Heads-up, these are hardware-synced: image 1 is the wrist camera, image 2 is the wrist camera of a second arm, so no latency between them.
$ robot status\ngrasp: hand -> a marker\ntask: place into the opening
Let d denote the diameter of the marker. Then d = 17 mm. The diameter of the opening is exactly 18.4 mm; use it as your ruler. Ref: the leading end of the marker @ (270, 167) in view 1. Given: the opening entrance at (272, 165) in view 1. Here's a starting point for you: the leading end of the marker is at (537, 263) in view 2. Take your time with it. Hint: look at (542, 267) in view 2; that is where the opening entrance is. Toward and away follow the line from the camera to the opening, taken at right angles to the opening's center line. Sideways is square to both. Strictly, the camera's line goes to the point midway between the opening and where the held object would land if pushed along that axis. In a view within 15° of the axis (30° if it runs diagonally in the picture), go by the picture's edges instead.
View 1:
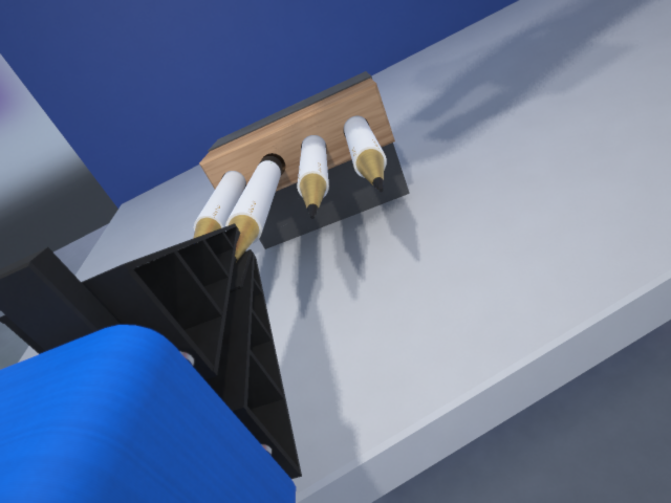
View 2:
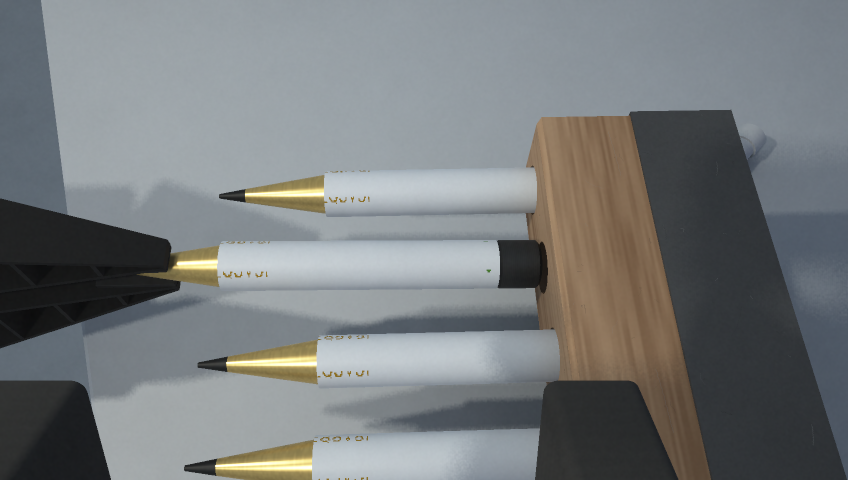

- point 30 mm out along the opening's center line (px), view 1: (268, 179)
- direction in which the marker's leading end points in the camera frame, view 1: [0.00, -0.47, 0.88]
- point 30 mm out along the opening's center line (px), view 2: (457, 269)
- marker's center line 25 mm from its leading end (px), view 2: (466, 264)
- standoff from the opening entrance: 1.6 mm
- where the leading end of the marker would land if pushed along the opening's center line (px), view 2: (541, 263)
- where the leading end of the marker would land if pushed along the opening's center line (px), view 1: (271, 166)
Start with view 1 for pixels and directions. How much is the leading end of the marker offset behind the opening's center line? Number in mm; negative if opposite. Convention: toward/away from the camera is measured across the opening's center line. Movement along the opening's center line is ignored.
1.1
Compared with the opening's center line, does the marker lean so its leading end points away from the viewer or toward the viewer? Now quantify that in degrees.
2° away
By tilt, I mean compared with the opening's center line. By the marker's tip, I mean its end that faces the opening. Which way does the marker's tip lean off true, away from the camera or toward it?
Away
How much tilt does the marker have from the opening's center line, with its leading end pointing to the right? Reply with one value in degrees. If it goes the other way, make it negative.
2
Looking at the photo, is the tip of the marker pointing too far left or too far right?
It's pointing too far right.
